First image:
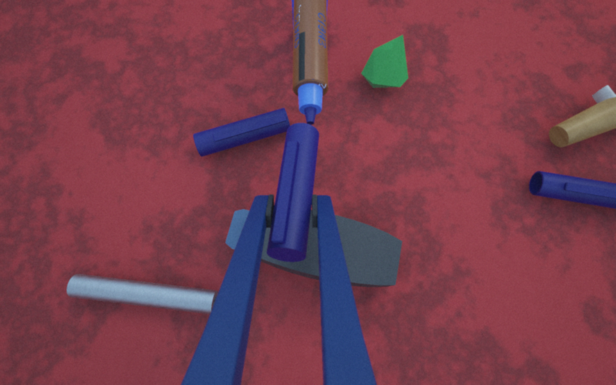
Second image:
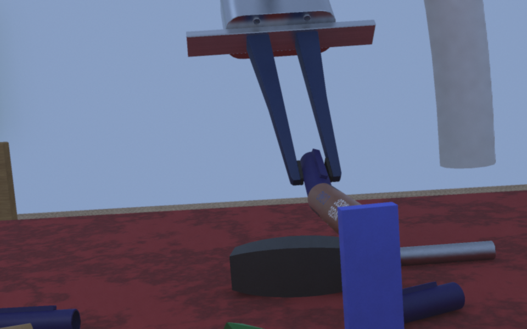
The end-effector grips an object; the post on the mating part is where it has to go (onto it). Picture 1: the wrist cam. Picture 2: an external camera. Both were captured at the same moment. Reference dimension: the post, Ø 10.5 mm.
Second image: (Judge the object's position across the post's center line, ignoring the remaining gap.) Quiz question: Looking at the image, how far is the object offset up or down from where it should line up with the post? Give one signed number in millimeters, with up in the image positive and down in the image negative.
-2.8 mm
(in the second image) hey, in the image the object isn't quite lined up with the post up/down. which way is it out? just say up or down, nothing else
down
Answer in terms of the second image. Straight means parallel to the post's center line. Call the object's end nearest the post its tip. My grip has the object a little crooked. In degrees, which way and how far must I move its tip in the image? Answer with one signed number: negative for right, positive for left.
-5°
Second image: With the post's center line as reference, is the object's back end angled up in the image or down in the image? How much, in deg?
up, 14 deg
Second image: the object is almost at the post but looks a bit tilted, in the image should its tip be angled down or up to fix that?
its tip should be angled up.
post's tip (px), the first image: (310, 123)
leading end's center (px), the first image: (303, 133)
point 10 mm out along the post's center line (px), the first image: (310, 145)
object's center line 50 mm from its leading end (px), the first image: (287, 244)
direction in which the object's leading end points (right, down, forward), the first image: [0.10, -0.86, 0.50]
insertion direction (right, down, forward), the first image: [0.00, -0.96, 0.29]
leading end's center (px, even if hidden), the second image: (321, 198)
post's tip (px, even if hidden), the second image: (316, 193)
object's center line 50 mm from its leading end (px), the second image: (312, 165)
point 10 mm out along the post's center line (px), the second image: (312, 190)
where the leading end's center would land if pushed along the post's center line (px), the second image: (323, 199)
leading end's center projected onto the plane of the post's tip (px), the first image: (303, 126)
